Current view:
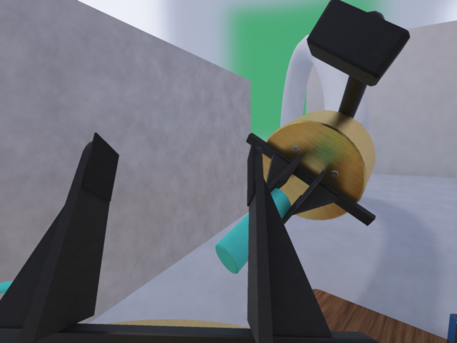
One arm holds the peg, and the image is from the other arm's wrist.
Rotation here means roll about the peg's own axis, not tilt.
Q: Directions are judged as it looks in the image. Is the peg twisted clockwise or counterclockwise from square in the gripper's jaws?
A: Clockwise

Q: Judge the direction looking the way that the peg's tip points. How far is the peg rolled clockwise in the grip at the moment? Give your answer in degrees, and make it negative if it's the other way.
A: -24

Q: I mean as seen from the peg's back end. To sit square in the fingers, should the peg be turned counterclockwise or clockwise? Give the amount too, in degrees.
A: Clockwise, 24 degrees
